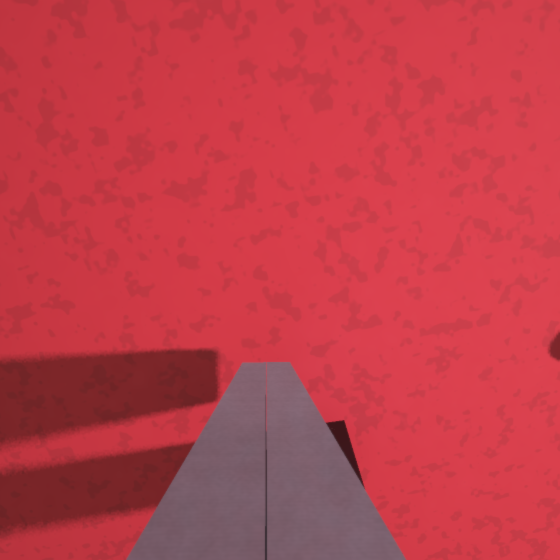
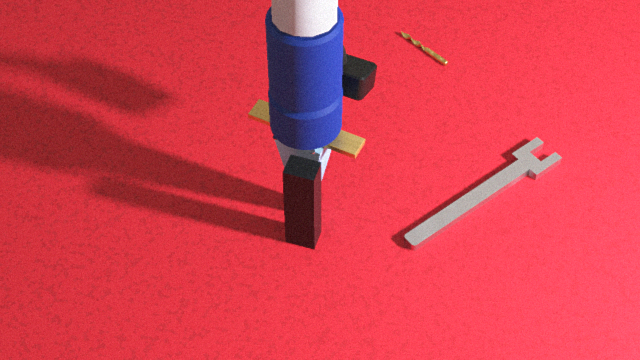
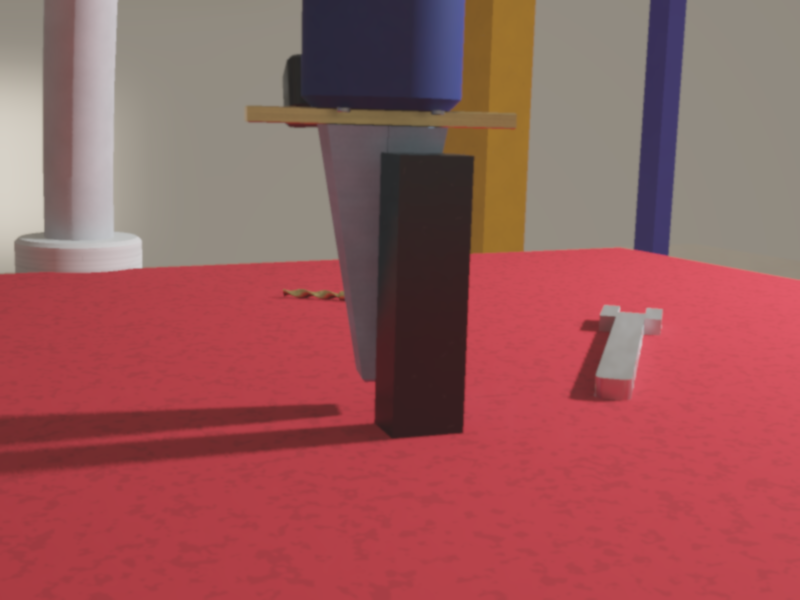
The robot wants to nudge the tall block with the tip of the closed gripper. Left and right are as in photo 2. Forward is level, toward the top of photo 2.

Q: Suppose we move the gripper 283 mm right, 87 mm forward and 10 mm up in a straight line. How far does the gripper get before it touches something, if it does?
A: All the way
